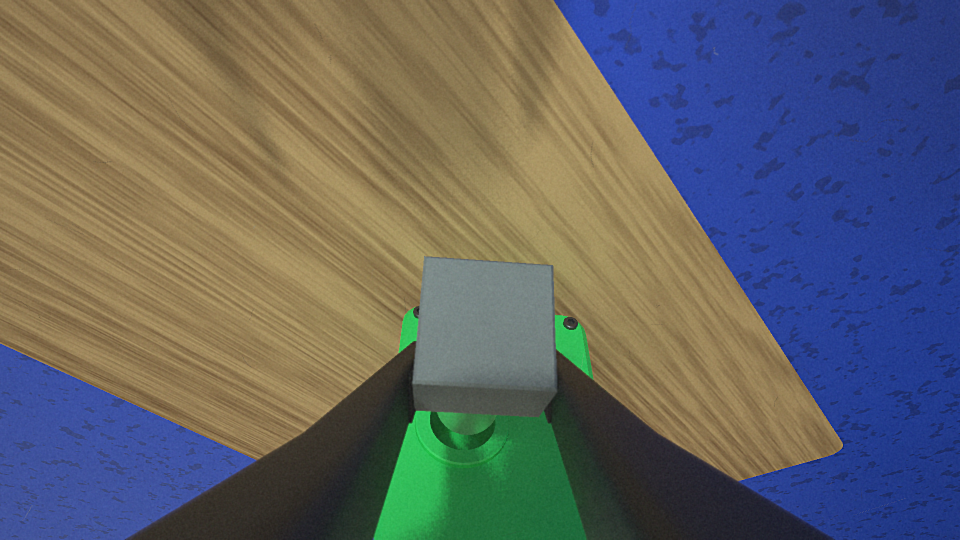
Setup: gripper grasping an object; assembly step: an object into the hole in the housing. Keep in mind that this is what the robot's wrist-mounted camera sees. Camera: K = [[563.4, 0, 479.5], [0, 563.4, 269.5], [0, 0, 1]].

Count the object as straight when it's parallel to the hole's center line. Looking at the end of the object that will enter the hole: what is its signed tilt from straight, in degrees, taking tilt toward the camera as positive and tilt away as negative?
-18°
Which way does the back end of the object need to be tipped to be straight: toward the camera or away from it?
The back end needs to be tipped away from the camera.
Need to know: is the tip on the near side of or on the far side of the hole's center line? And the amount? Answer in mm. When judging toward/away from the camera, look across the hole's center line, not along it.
near side, 2.4 mm
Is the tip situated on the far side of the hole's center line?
no
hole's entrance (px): (462, 419)
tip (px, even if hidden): (466, 404)
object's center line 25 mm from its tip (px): (474, 375)
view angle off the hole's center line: 31 degrees
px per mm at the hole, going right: 3.7
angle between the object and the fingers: 34 degrees
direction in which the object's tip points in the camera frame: [-0.08, 0.47, 0.88]
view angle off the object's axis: 15 degrees
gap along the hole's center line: 11.4 mm
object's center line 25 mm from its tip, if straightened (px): (477, 344)
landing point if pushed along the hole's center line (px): (463, 427)
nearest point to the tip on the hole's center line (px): (466, 396)
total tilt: 18 degrees
